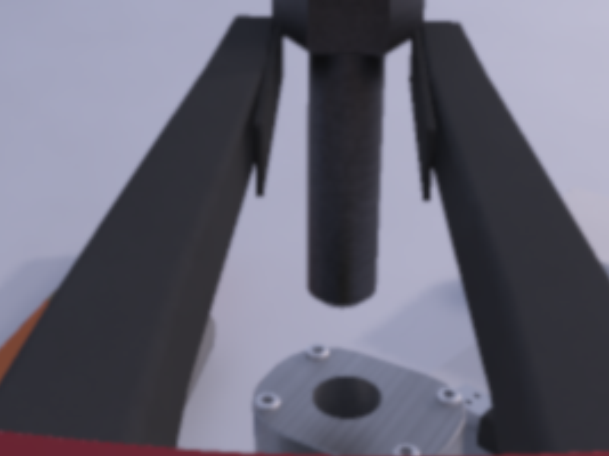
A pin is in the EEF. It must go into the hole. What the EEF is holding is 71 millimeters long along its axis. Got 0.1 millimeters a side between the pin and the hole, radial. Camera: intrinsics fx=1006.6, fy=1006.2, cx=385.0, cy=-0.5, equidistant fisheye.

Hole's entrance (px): (347, 397)
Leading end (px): (341, 294)
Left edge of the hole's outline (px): (311, 396)
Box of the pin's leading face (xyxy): [317, 281, 365, 308]
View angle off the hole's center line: 50°
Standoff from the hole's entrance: 19 mm
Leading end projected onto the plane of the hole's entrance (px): (339, 373)
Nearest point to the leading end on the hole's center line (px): (348, 317)
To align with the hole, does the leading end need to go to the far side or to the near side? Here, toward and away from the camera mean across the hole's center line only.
Near side
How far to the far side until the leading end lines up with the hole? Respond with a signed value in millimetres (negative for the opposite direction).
-7
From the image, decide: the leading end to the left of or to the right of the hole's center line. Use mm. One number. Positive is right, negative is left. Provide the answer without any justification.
-1
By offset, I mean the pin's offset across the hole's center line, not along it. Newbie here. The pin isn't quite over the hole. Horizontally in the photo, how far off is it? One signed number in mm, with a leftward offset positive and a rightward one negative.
+1 mm
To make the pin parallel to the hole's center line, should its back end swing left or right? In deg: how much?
0°
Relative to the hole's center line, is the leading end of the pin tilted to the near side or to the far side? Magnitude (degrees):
0°
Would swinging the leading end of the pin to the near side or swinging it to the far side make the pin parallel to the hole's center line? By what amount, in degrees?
0°
